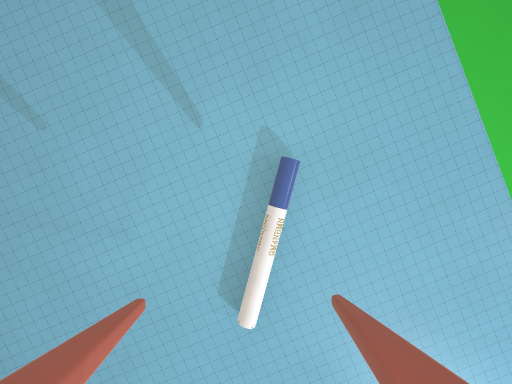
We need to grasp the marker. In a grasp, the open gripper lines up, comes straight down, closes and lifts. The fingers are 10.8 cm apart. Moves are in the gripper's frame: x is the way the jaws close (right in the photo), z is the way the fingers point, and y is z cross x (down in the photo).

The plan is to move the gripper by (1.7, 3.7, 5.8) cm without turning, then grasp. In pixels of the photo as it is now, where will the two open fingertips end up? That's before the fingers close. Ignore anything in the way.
(199, 309) and (328, 307)

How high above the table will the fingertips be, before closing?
0.6 cm

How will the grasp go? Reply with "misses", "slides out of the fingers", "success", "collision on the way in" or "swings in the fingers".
success

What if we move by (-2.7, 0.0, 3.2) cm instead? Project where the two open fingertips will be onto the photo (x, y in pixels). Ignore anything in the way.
(128, 281) and (278, 278)

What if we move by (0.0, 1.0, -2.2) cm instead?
(124, 348) and (346, 344)

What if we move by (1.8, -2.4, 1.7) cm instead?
(184, 253) and (350, 250)

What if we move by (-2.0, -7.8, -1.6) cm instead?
(82, 167) and (301, 163)

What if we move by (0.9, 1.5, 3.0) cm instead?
(179, 302) and (330, 299)

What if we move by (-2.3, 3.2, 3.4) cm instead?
(138, 322) and (285, 319)

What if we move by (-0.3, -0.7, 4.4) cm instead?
(168, 264) and (308, 261)
